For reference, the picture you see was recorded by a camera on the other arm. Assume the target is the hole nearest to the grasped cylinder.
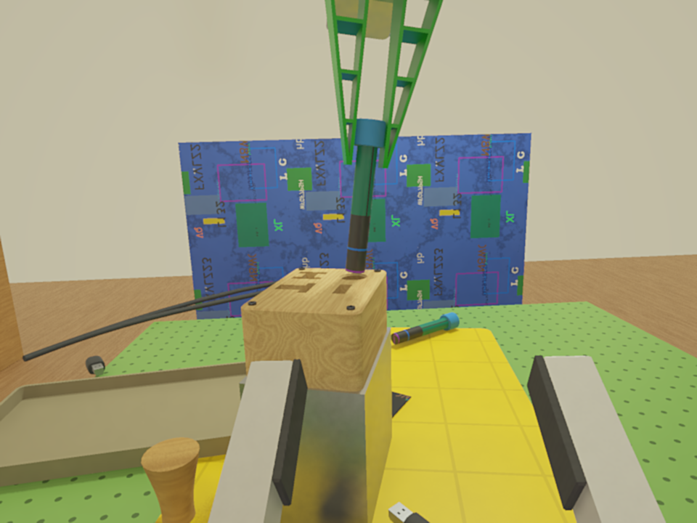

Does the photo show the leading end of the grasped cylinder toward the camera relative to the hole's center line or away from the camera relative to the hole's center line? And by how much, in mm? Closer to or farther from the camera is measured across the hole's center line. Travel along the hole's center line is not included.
Unclear from this view: somewhere between 0 mm and 11 mm away. I'd look again from closer, or from another side.

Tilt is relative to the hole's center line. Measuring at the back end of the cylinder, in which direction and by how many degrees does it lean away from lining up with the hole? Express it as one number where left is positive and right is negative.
-7°

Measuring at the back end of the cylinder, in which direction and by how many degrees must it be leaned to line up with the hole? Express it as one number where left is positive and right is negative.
+7°
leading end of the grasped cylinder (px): [355, 271]
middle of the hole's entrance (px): [353, 276]
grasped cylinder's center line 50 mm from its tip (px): [363, 189]
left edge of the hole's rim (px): [341, 276]
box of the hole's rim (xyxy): [341, 273, 365, 279]
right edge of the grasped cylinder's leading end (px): [364, 271]
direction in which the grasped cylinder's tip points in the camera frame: [-0.09, 0.97, 0.20]
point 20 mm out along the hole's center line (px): [352, 244]
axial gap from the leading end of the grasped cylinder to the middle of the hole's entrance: 3 mm
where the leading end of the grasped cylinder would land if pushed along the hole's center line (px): [355, 275]
